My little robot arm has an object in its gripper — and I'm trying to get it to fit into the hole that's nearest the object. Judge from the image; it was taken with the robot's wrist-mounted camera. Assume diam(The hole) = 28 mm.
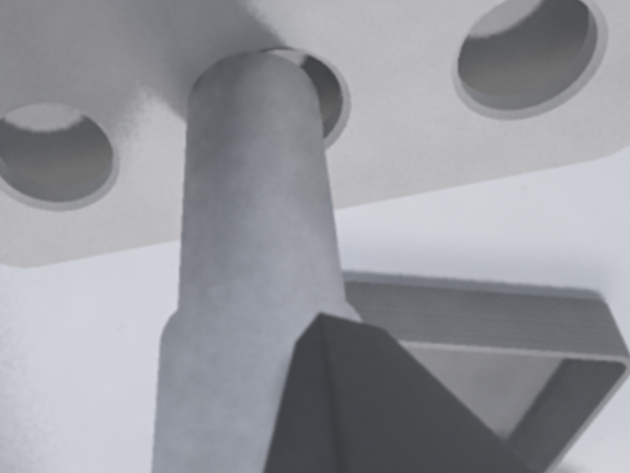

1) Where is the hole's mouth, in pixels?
(278, 111)

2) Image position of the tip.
(252, 110)

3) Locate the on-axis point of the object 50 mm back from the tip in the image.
(260, 281)

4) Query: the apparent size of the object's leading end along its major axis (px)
131 px

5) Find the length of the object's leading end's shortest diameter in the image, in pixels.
110 px

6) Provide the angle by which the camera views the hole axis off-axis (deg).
36°

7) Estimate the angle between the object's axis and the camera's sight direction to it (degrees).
35°

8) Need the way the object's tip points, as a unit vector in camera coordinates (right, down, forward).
[0.01, -0.73, 0.69]

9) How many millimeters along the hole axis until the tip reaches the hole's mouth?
2.7 mm

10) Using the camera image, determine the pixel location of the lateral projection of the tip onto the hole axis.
(279, 118)

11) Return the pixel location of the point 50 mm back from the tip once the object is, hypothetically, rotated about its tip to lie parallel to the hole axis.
(267, 284)

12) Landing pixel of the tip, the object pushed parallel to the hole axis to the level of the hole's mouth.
(252, 102)

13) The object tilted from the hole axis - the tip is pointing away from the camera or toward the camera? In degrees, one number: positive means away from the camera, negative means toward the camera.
1

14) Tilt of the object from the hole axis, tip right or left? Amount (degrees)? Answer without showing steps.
Right, 1°

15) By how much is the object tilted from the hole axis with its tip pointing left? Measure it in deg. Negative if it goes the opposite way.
-1

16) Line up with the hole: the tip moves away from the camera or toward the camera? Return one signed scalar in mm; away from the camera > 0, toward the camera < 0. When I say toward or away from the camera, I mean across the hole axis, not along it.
3.1
